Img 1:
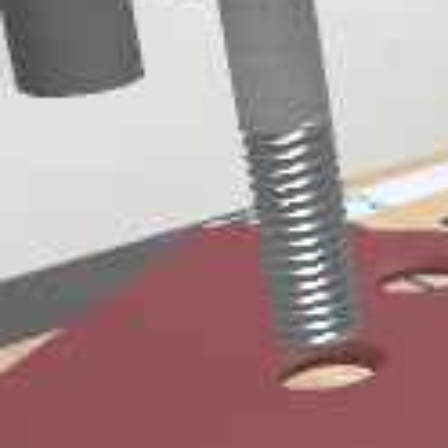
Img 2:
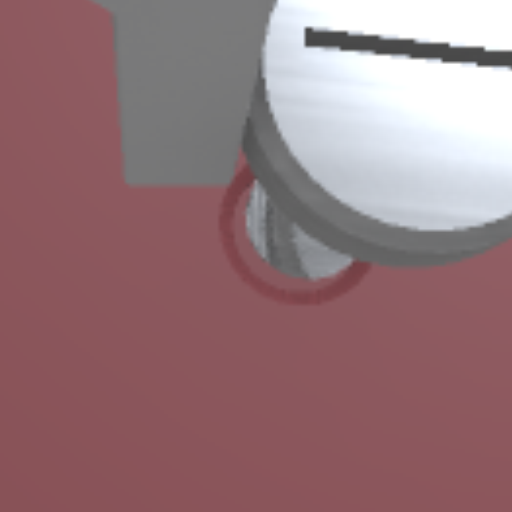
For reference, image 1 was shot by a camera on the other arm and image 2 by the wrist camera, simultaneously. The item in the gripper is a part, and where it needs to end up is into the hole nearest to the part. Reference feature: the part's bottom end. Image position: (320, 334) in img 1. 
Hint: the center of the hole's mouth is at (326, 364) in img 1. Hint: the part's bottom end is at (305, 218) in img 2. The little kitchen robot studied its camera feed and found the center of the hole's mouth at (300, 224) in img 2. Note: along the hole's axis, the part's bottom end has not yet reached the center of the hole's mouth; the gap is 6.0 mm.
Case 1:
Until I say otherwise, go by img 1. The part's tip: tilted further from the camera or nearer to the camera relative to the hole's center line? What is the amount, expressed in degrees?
0 deg
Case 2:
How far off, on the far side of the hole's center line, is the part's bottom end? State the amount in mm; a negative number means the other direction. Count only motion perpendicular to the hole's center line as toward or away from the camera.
-0.1
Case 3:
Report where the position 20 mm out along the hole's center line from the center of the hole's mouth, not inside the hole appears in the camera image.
(311, 259)
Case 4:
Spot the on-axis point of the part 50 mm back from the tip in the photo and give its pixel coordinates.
(274, 55)
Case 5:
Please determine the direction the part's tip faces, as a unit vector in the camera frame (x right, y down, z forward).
[0.08, 0.91, 0.41]
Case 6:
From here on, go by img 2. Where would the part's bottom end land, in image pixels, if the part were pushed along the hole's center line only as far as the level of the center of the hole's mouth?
(298, 226)
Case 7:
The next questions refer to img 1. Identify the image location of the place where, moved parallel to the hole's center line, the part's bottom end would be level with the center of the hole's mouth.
(324, 364)
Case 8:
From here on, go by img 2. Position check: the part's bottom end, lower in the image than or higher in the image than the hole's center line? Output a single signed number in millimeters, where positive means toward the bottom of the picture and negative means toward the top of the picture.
0.2
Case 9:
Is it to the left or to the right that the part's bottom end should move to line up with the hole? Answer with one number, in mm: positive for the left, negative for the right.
-0.2
